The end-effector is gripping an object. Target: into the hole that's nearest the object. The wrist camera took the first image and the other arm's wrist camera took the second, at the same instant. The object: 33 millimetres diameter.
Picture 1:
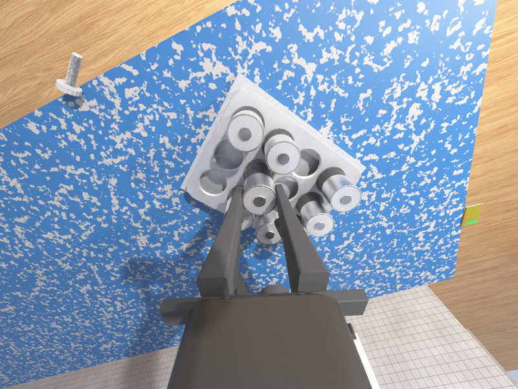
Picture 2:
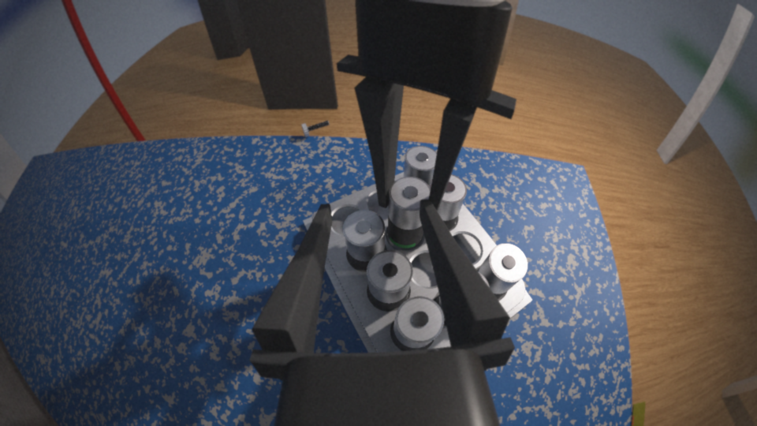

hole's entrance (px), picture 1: (258, 173)
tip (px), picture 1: (258, 174)
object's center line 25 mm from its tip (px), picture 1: (258, 183)
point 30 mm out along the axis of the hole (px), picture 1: (258, 184)
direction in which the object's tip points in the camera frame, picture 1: [-0.03, -0.48, 0.88]
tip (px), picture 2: (405, 232)
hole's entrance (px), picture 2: (405, 234)
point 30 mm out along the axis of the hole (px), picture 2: (407, 216)
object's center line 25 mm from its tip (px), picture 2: (407, 218)
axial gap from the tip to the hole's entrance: 3 mm
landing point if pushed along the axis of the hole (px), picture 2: (405, 234)
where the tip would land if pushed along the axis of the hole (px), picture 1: (258, 173)

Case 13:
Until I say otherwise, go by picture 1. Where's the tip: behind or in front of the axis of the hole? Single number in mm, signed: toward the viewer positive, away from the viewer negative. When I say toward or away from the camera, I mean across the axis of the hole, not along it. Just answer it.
0

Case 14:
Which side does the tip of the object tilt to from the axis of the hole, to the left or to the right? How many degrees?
left, 0.2°

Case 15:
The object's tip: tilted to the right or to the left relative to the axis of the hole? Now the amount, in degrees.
left, 0.2°
